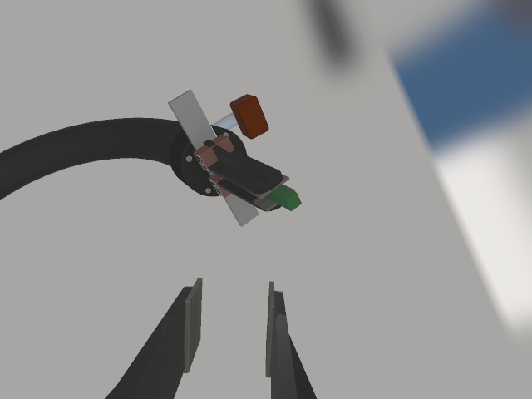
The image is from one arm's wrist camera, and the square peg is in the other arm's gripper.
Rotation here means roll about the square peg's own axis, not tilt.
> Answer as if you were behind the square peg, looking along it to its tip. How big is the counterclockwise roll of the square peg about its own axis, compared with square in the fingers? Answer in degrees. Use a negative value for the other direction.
+1
